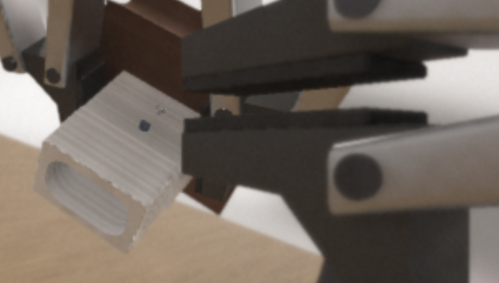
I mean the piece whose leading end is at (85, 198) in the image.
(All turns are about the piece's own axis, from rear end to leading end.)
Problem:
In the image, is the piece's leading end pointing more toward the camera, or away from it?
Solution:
Toward
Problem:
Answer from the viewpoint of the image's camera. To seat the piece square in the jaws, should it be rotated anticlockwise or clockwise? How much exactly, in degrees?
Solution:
18° anticlockwise
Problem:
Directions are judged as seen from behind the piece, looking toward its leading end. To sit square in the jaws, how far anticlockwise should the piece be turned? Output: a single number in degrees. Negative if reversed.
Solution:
-18
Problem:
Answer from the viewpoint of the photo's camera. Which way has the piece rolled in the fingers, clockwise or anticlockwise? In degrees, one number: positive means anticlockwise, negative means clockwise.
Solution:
-18
